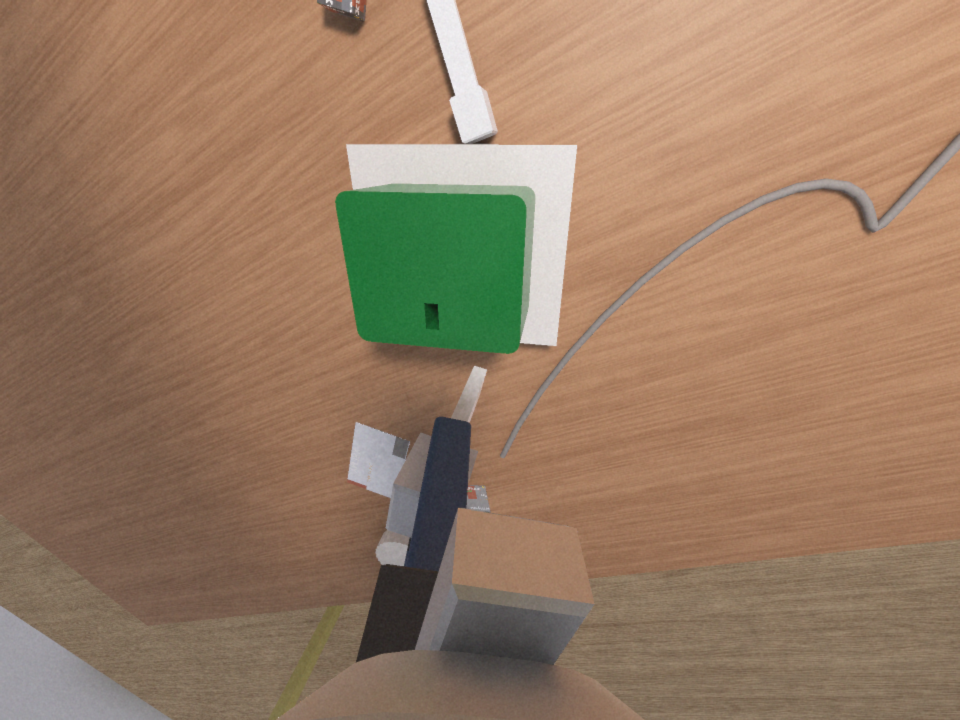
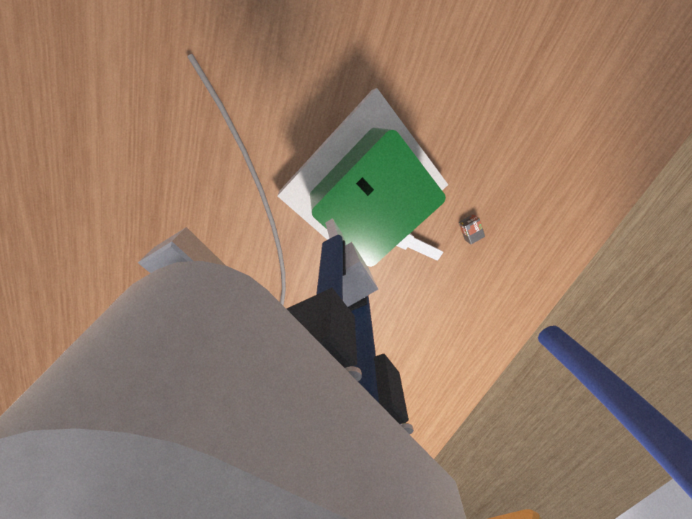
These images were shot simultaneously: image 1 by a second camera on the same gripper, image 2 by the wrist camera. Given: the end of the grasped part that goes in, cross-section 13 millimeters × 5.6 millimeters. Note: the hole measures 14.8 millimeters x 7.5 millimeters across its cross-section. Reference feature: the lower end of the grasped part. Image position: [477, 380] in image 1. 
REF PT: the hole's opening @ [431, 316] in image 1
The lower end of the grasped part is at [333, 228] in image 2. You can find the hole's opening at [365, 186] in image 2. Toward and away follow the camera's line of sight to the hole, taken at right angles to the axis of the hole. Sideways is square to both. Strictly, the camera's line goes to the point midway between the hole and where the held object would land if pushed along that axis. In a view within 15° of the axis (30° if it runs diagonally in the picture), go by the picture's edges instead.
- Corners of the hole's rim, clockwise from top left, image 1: [424, 303], [437, 304], [439, 329], [426, 328]
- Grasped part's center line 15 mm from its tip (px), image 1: [469, 399]
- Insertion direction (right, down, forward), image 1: [0.18, -0.47, 0.86]
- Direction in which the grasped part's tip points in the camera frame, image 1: [0.18, -0.46, 0.87]
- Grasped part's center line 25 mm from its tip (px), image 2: [338, 243]
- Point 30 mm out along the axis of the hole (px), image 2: [373, 195]
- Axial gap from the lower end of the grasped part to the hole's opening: 45 mm
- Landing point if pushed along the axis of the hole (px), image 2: [328, 208]
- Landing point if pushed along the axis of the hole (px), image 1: [494, 336]
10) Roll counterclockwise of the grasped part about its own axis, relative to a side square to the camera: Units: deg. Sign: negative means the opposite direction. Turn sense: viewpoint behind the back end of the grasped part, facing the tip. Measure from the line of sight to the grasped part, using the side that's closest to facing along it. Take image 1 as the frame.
5
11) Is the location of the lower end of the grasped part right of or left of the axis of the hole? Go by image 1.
Right
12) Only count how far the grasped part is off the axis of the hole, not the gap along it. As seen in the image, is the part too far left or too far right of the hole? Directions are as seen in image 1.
Too far right
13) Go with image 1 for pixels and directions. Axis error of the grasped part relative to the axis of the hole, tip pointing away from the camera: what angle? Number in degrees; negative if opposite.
1
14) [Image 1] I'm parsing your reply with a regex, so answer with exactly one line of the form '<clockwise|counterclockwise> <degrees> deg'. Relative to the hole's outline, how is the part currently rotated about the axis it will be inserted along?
clockwise 14 deg
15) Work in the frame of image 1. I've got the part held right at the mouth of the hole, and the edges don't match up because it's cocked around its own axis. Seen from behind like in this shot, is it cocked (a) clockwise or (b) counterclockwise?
a
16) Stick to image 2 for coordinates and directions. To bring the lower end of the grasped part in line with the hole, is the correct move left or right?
Right
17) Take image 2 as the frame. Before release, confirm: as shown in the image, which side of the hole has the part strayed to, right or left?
Left
